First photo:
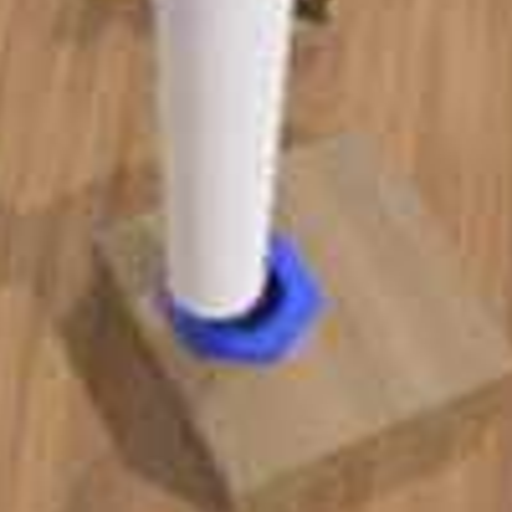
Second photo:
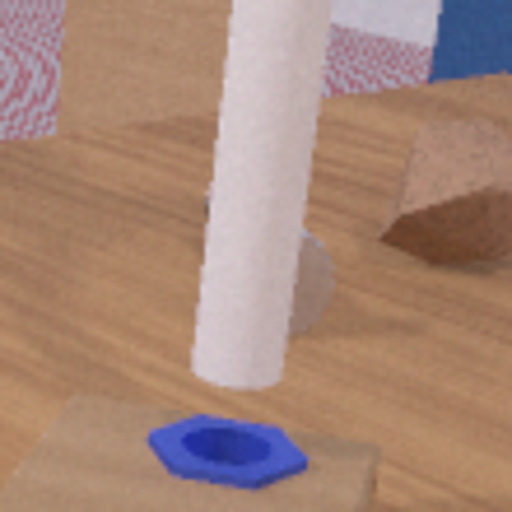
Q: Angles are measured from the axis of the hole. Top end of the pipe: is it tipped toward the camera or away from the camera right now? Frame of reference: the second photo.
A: toward
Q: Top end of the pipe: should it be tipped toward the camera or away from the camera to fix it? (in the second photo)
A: away
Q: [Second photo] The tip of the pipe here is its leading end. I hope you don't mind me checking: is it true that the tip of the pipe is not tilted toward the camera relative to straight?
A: Yes
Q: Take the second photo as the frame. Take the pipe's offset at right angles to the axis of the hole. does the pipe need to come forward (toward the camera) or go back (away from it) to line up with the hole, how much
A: forward, 5 mm
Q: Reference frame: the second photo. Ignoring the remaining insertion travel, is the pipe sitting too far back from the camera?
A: Yes.
